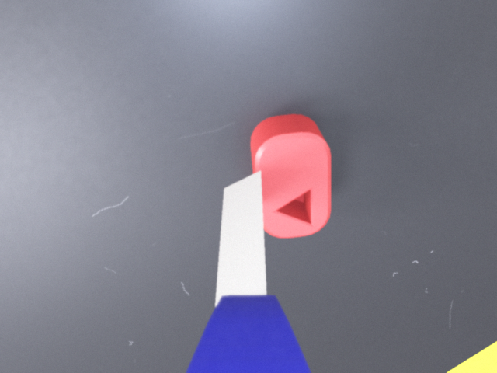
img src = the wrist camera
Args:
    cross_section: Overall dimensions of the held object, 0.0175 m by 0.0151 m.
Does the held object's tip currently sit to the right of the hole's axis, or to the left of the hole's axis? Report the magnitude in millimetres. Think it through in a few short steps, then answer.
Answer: Tip at (248, 188), hole at (299, 209)
Gap along the axis ≈ 1.8 mm
Pushed straight in, it lands at (248, 186)
Its miss has a component of 44.5 px to the left
Scale that way ≈ 2.33 px/mm
Offset = 44.5 / 2.33 = 19.1 mm
So: Left, 19.1 mm
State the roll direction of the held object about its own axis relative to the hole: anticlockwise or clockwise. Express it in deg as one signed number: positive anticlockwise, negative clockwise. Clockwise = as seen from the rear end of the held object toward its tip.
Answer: -5
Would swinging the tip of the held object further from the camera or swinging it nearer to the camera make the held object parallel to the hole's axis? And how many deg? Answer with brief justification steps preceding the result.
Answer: If it were straight, the held object would be seen about 29° from end-on
It's seen about 34° from end-on
Its rear end leans 34 - 29 = 5° further from the camera, so its tip points nearer to the camera
So: Further, 5°
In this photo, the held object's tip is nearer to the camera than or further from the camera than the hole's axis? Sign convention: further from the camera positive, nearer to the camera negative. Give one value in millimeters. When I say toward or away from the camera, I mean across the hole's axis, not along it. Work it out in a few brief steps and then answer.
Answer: Tip at (248, 188), hole at (299, 209)
Gap along the axis ≈ 1.8 mm
Pushed straight in, it lands at (248, 186)
Its miss has a component of 34.5 px nearer to the camera
Scale that way ≈ 2.0 px/mm
Offset = 34.5 / 2.0 = 17.2 mm
So: -17.2
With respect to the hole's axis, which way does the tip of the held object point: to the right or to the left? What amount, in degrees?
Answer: Right, 5°
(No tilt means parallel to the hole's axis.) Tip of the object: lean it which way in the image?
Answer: Left
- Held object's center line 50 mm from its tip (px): (248, 273)
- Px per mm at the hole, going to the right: 2.3
